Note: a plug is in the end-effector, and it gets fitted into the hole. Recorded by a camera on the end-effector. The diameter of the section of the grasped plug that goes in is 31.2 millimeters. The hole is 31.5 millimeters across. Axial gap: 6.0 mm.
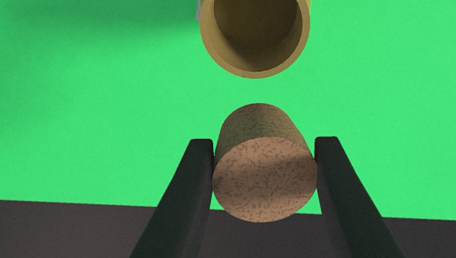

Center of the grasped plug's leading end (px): (257, 136)
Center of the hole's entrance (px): (254, 25)
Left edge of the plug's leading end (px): (219, 137)
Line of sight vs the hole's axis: 13.0 degrees
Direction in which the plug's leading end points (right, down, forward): [-0.10, -0.56, 0.82]
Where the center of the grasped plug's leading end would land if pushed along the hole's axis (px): (257, 129)
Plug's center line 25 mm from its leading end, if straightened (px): (256, 171)
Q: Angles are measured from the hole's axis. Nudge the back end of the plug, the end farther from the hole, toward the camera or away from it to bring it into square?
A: Toward the camera
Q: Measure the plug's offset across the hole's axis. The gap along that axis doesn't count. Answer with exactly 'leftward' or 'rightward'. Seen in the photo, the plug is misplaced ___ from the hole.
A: rightward
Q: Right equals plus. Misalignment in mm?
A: 1.5 mm
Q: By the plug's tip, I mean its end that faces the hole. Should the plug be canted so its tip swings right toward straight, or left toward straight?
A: Right
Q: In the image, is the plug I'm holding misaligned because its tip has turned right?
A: No
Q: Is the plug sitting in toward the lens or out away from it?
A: out
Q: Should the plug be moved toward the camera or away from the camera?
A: toward the camera
